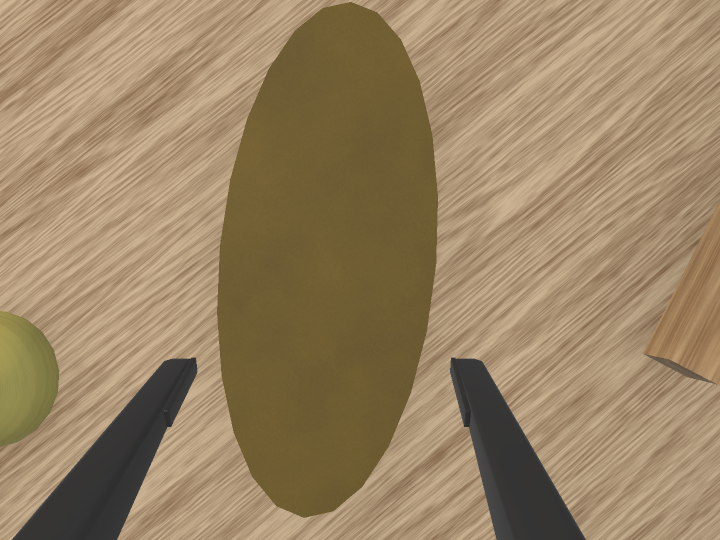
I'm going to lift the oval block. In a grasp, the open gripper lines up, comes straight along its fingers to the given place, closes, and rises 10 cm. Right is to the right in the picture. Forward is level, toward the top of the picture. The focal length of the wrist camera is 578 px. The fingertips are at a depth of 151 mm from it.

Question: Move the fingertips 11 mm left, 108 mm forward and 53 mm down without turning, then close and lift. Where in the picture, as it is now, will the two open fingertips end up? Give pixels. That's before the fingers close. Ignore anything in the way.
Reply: (211, 46) and (394, 46)

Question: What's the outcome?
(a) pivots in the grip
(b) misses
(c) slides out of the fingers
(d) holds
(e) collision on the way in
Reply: b
